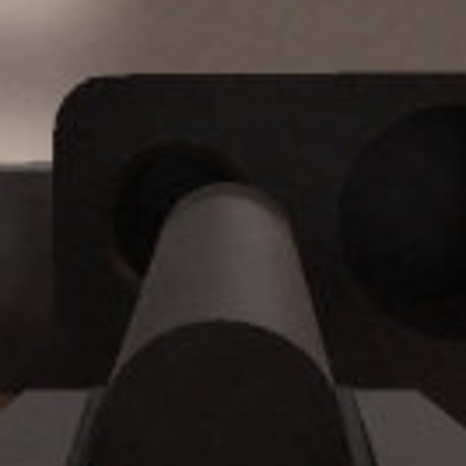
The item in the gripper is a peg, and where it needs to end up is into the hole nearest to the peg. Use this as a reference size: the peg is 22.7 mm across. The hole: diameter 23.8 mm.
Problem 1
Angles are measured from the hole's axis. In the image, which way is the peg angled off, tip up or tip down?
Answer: Tip up

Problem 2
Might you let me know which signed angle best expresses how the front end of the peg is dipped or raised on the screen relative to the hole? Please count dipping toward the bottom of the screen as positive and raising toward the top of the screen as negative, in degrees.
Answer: -5°

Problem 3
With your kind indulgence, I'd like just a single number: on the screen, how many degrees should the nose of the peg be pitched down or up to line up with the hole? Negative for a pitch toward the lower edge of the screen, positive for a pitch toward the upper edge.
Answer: -5°

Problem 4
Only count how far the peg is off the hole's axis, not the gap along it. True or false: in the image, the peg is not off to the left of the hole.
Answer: True

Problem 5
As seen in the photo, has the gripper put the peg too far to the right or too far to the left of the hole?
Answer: It has put it too far to the right.

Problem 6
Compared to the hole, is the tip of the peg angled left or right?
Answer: Left.

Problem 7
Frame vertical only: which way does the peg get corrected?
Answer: Toward the top
